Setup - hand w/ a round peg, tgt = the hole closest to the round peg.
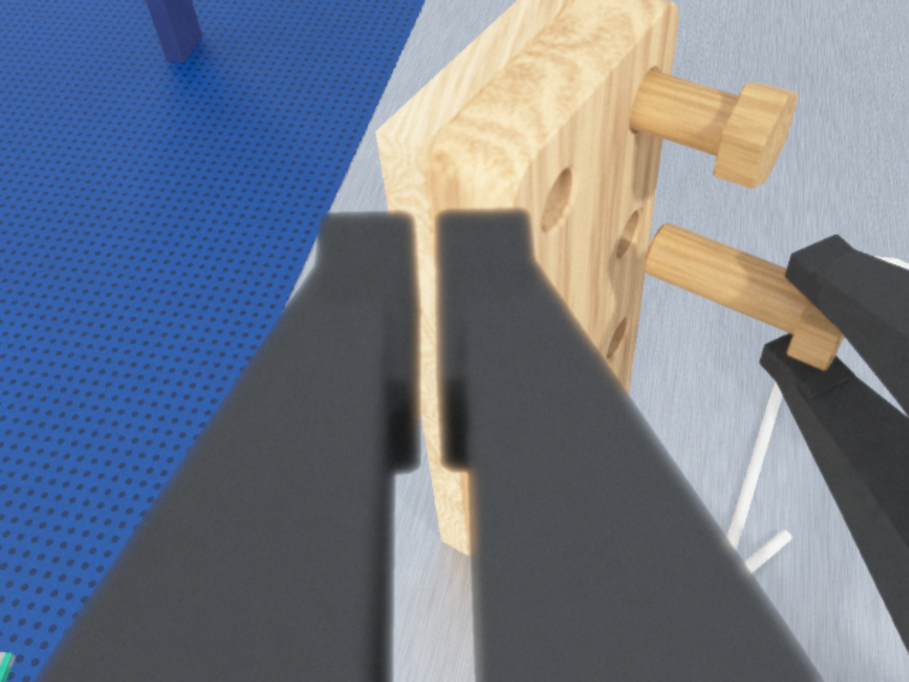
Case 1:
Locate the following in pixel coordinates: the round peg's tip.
(655, 247)
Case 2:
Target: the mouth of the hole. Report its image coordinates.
(630, 235)
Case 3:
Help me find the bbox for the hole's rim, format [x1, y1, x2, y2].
[617, 210, 642, 260]
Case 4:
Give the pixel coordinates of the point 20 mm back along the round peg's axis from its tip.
(724, 274)
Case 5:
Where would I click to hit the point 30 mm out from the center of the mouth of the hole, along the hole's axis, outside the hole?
(727, 272)
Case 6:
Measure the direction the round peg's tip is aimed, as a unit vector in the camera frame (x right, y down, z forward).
[-0.83, -0.41, 0.38]
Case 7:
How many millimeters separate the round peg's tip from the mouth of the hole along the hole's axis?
12.0 mm
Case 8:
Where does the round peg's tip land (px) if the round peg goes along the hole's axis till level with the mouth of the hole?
(615, 232)
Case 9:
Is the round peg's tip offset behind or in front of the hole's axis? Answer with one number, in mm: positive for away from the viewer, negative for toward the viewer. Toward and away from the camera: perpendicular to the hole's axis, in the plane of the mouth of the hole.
-15.0
